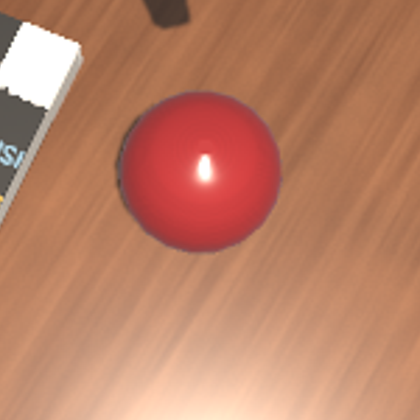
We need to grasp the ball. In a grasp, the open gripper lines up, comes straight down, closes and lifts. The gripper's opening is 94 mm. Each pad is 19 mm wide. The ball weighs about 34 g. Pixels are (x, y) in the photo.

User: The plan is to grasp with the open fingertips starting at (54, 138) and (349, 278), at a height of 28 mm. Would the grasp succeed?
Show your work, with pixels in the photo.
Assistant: Way in: clear.
The fingers overlap it by 20 mm from their tips.
Width at the pads: 46 mm
Once gripped, the pads press on it about 15° from head-on.
Weight: about 34 g
Center of mass: (200, 172), 11 mm horizontally from the middle of where it's gripped
The pads can hold that.
Answer: Yes
